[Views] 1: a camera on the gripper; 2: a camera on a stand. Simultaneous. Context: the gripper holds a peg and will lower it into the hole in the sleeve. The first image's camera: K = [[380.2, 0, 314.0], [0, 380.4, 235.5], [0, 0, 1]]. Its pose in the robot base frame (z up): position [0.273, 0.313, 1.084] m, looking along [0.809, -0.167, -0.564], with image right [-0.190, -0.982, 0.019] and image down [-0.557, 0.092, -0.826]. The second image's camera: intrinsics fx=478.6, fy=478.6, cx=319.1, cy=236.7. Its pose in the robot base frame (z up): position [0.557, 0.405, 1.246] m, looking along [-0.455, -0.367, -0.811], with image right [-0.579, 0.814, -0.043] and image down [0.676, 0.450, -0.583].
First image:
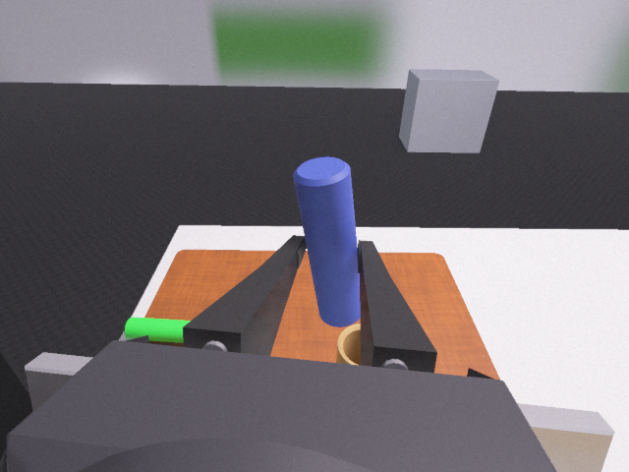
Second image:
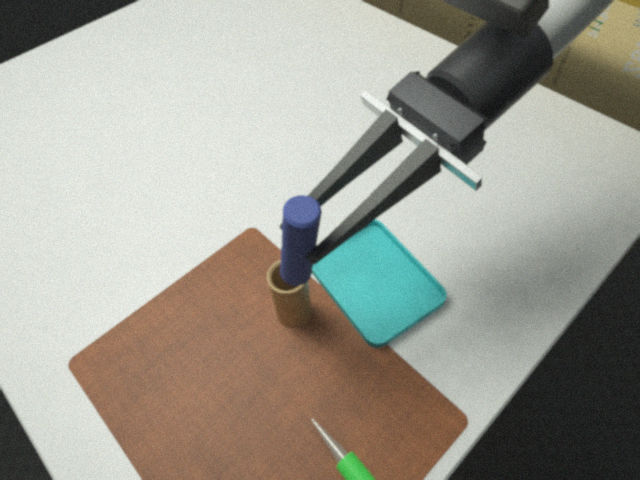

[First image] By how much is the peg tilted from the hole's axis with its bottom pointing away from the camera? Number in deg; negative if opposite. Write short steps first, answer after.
Bottom at (341, 312)
50 mm back along its center line: (331, 240)
If it were straight, that would be at (347, 238)
The difference has a component of 3.3 px toward the camera
At about 1.2 px/mm, that's 3.3 / 1.2 = 2.8 mm
Its tail end leans asin(2.8 / 50) = 3° that way, so its bottom points away from the camera
Answer: 3
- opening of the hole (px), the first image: (366, 345)
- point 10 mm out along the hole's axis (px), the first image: (367, 333)
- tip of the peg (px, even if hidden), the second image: (296, 272)
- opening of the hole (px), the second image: (287, 275)
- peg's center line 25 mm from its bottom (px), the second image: (297, 257)
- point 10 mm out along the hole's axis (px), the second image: (286, 269)
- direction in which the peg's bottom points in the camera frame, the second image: [-0.09, 0.50, 0.86]
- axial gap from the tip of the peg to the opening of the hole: 24.9 mm
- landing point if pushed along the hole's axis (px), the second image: (298, 288)
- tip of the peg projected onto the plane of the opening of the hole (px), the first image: (338, 342)

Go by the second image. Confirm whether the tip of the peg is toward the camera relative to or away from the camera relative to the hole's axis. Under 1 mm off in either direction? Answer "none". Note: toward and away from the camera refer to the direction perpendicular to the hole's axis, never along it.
toward

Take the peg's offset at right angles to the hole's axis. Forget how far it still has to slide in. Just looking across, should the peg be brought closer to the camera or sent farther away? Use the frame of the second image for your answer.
farther away

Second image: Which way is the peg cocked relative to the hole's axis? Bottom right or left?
left

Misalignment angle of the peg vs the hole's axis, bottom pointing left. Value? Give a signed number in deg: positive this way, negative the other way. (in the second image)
6
